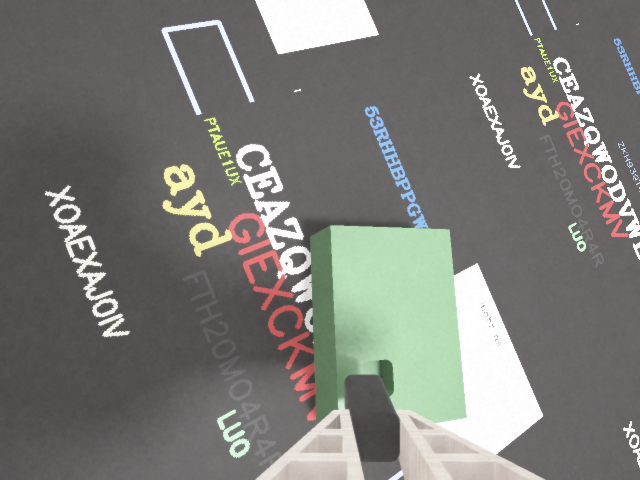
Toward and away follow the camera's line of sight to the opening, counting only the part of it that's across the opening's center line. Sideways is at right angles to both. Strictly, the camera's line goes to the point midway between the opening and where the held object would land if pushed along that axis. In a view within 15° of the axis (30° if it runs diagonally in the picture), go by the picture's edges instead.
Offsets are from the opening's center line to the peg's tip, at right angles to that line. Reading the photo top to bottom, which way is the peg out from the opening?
Toward the bottom
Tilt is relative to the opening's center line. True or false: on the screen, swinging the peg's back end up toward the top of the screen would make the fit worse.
False
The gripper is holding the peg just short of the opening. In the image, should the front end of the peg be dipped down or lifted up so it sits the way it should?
down
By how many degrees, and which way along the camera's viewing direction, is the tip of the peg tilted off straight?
14.8° away from the camera
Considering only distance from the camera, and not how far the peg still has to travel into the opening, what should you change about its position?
Move it farther from the camera
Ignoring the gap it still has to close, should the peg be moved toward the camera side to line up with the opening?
No
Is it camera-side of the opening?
Yes.
